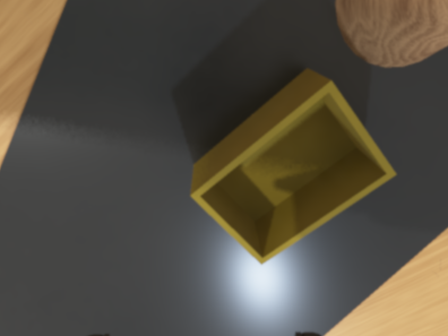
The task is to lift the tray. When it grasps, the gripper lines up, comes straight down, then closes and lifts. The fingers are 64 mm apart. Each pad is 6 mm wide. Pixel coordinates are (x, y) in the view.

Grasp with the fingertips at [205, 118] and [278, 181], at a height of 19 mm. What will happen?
It's held firmly, and lifts cleanly.
